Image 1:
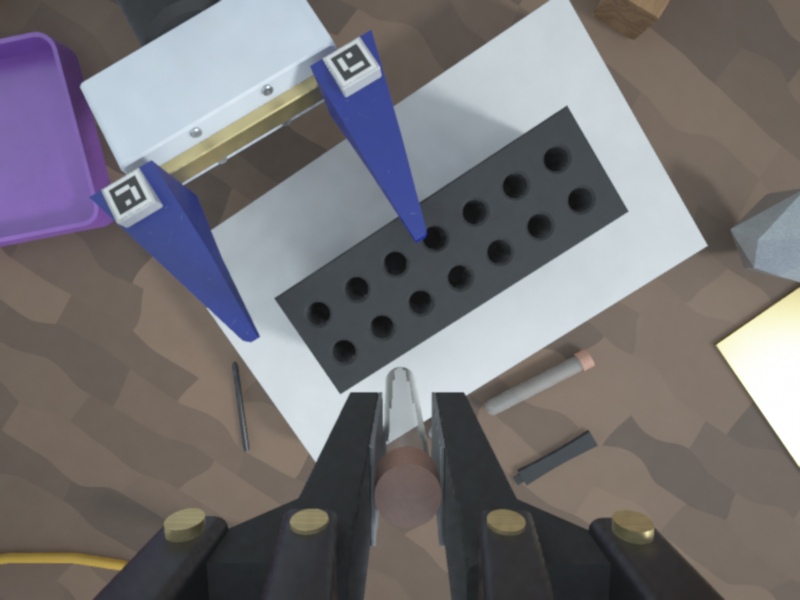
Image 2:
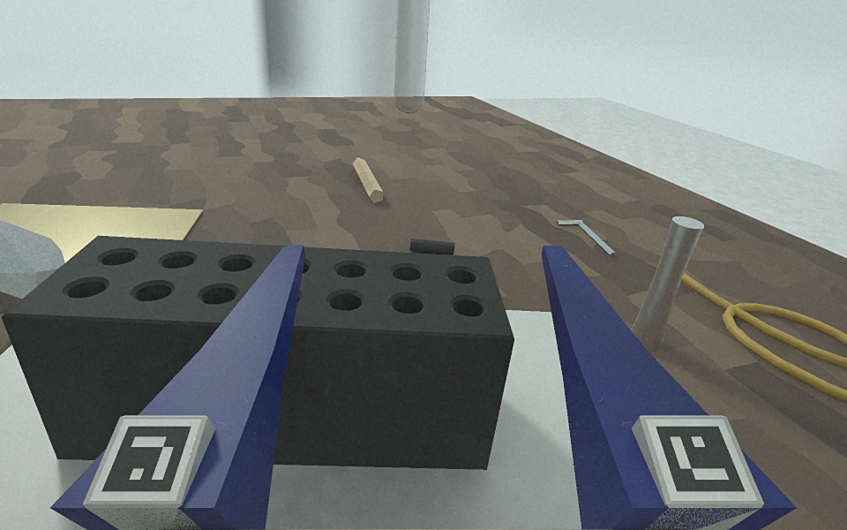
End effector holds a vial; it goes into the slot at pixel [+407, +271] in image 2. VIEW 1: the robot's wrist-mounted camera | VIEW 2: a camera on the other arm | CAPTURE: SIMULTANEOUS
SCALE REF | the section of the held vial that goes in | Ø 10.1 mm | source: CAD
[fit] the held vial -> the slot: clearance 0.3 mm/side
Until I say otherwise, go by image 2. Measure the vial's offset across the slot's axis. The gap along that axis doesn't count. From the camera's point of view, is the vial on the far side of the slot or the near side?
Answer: The far side
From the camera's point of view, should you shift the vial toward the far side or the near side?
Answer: The near side
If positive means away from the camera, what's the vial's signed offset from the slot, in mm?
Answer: +10.3 mm
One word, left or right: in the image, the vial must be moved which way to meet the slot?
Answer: right
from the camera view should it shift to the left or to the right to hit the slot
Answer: to the right
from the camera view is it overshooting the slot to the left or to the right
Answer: to the left
